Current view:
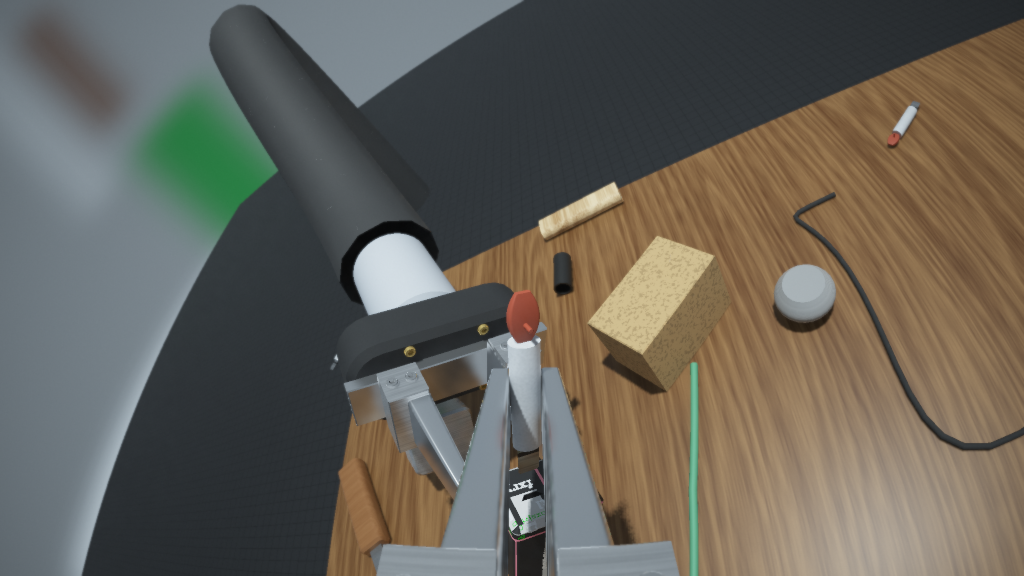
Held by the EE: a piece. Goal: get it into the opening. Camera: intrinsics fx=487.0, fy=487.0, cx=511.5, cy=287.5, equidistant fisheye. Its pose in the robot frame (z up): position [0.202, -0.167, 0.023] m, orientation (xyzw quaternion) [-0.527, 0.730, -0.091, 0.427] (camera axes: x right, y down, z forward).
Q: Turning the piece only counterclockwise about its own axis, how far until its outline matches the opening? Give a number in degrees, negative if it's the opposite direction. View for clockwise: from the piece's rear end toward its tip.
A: 0

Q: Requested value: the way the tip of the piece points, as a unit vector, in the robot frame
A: [-0.34, 0.49, -0.81]

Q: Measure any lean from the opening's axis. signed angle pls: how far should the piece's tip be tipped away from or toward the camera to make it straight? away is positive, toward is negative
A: +5°

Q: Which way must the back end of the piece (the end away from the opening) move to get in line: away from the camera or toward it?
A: Toward it

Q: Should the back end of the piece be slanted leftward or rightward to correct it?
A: It should be slanted rightward.

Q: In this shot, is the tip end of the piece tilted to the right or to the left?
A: It's tilted to the right.

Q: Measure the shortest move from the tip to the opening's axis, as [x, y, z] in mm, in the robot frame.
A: [1.6, -1.1, -1.2]

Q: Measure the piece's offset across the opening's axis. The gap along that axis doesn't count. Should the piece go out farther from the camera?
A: Yes

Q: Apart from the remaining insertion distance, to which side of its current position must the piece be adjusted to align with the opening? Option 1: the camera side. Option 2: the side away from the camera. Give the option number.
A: 2
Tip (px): (527, 469)
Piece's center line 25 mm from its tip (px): (525, 403)
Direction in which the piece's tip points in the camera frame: [0.04, 0.91, 0.41]
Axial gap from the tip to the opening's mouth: 15.3 mm
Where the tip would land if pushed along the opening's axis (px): (527, 499)
